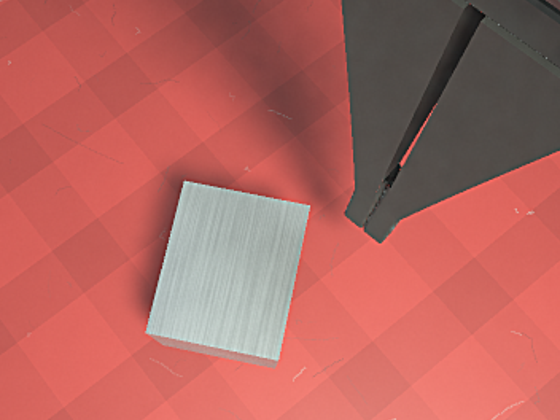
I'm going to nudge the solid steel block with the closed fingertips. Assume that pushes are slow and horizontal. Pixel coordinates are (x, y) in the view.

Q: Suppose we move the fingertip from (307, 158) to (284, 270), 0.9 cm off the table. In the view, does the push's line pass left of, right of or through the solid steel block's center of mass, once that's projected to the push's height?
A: Right of it

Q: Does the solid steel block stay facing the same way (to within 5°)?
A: No
